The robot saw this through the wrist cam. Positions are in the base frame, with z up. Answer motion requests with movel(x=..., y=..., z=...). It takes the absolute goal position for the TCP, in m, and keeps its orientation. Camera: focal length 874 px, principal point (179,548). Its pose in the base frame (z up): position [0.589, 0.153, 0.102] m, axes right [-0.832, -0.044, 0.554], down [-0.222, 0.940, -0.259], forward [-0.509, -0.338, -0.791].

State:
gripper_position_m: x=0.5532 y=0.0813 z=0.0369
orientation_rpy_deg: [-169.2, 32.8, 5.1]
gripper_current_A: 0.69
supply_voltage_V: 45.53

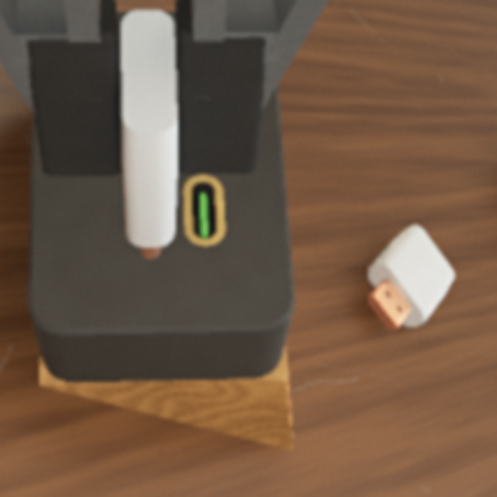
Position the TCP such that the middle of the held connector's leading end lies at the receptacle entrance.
movel(x=0.5441, y=0.0723, z=0.0350)

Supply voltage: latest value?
45.53 V
